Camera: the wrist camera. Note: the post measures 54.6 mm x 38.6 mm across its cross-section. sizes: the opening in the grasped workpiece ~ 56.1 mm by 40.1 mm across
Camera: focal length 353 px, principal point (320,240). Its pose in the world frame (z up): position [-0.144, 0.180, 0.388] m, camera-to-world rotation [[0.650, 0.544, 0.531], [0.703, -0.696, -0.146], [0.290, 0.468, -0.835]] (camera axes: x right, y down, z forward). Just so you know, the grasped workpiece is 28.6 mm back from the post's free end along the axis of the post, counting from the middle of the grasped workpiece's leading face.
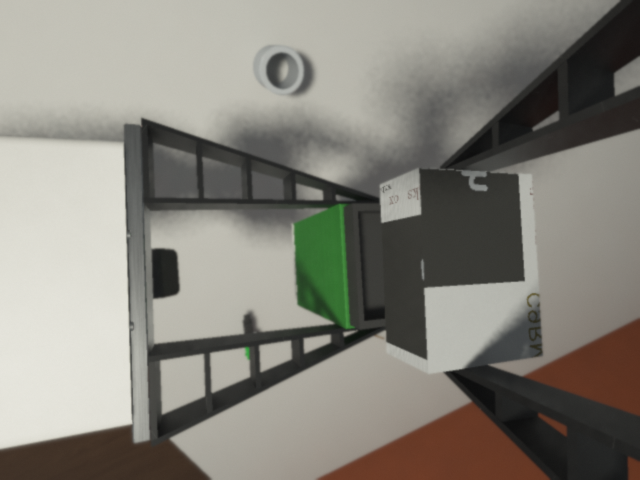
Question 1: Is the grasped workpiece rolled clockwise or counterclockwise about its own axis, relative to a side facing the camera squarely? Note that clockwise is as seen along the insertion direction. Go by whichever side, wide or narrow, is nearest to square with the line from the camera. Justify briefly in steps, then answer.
Across its leading end, its midline runs from (431,186) to (438,346)
Square to the camera, that would run from (434,187) to (434,346)
So it's rolled about 3° counterclockwise
Answer: counterclockwise
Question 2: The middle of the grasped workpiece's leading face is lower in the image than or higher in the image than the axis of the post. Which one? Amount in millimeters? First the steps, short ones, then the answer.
Leading end at (434,265), post at (395,263)
Gap along the axis ≈ 28.6 mm
Pushed straight on, it lands at (395,264)
Its miss has a component of 1.5 px down in the image
Scale that way ≈ 2.23 px/mm
Offset = 1.5 / 2.23 = 0.7 mm
Answer: lower, 0.7 mm
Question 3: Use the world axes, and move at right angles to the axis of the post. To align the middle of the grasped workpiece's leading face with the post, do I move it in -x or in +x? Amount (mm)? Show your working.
Move down in the image ≈ -0.7 mm, along [0.50, -0.69, 0.52]
Move away from the camera ≈ 0.0 mm, along [0.80, 0.60, 0.03]
x: -0.7 × 0.5 + 0.0 × 0.8 = -0.4 mm
Answer: -x, 0.4 mm
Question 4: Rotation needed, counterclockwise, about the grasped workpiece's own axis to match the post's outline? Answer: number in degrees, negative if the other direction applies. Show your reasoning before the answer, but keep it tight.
Across its leading end, its midline runs from (431,186) to (438,346)
Matched to the post, that would run from (429,186) to (440,345)
So it's rolled about 1° clockwise
Answer: 1
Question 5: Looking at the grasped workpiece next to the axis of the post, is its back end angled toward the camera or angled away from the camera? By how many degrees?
0°
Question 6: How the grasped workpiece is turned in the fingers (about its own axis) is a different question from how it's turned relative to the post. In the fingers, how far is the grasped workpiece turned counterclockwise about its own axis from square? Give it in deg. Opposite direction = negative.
3
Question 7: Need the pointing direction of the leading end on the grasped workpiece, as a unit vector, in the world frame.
[0.33, -0.40, -0.86]
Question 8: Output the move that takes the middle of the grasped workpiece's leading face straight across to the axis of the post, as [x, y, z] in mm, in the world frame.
[-0.3, 0.4, -0.3]
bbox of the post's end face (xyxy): [352, 203, 435, 329]
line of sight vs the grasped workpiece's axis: 36°
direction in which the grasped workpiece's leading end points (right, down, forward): [-0.31, 0.06, 0.95]
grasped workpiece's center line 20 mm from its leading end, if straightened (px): (473,266)
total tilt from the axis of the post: 0°
